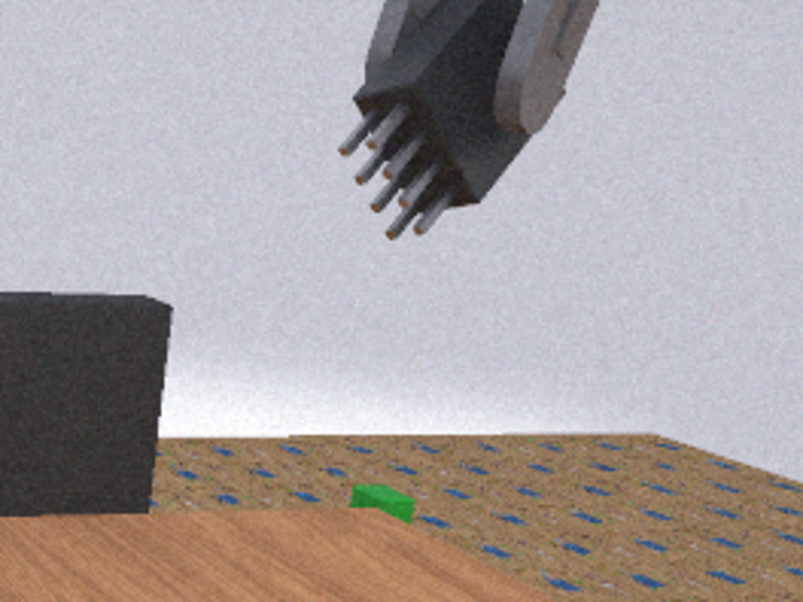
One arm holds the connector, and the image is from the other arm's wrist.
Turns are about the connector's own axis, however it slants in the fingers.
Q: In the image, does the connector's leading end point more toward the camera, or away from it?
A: Toward

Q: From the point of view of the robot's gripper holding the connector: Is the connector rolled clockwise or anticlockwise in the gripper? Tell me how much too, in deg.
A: 24° clockwise
